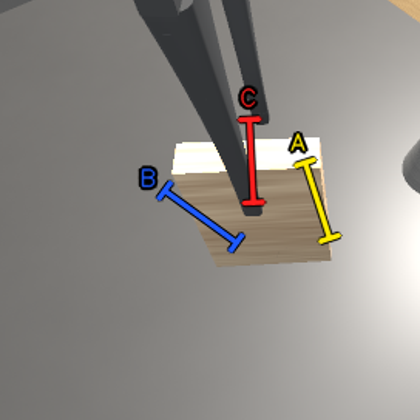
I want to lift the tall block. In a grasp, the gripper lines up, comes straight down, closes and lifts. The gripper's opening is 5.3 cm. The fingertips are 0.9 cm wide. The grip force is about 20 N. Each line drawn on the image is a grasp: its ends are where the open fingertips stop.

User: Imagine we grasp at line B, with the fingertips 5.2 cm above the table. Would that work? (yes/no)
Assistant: no
